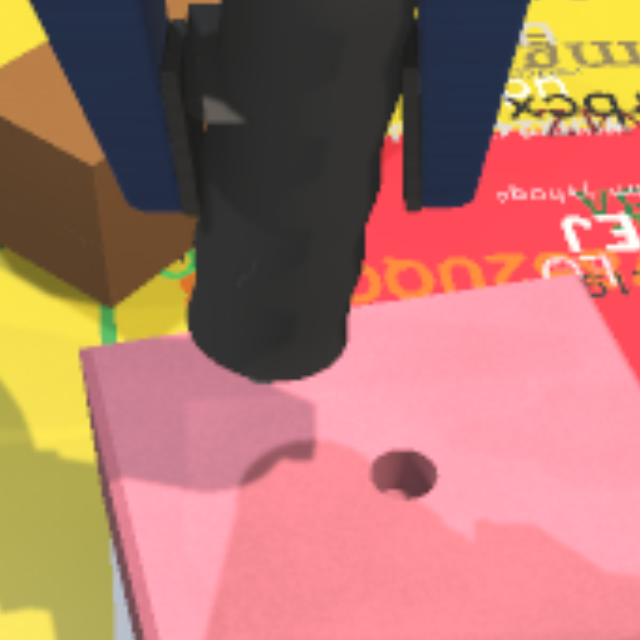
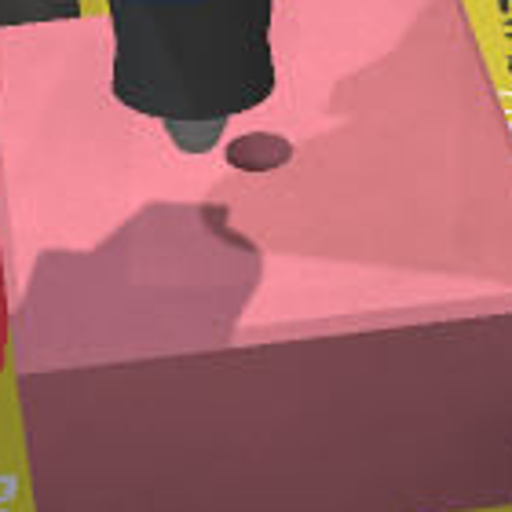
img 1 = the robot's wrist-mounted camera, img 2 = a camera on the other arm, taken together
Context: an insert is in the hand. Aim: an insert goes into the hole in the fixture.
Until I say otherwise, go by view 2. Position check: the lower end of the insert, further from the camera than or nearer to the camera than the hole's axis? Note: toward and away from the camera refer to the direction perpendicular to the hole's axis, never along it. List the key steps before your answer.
View 2: lower end at (196, 144), hole at (258, 151)
View 1: lower end at (261, 370), hole at (404, 474)
Let g be the gap along the axis, d the offset away from view 2's camera, and s the offset to the right in view 2
s ≈ -6.7 mm
In view 2 it looks 1.2 mm out along the axis: 0.82 g + 0.57 d + 0.01 s = 1.2
In view 1 it looks -16.6 mm across the axis (right is positive): 0.96 d + 0.27 s = -16.6
Solving: g = 12.3 mm, d = -15.4 mm
Answer: Nearer
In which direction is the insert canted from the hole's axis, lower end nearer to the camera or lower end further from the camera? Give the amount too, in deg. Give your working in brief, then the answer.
Lower end at (196, 144)
10 mm back along its center line: (192, 57)
If it were straight, that would be at (190, 63)
The difference has a component of 6.3 px further from the camera
At about 5.32 px/mm, that's 6.3 / 5.32 = 1.2 mm
Its top leans asin(1.2 / 10) = 7° that way, so its lower end points nearer to the camera
Answer: Nearer, 7°
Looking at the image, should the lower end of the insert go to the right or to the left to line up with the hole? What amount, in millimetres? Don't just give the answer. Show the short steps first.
Lower end at (196, 144), hole at (258, 151)
Gap along the axis ≈ 12.1 mm
Pushed straight in, it lands at (203, 236)
Its miss has a component of 60.6 px to the left
Scale that way ≈ 9.0 px/mm
Offset = 60.6 / 9.0 = 6.7 mm
Answer: Right, 6.7 mm
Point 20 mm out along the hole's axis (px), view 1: (416, 347)
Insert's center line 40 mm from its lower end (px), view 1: (309, 48)
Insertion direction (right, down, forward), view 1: [-0.09, 0.63, 0.77]
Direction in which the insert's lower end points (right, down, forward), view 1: [-0.21, 0.61, 0.76]
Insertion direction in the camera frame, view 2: [0.04, 0.72, 0.69]
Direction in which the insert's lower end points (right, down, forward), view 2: [0.02, 0.80, 0.60]
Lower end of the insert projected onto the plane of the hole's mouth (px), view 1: (263, 445)
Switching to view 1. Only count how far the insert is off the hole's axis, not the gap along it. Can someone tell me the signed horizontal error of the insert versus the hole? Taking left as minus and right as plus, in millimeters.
-16.4 mm
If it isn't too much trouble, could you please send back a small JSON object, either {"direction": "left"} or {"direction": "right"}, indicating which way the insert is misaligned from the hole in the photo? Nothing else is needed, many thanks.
{"direction": "left"}
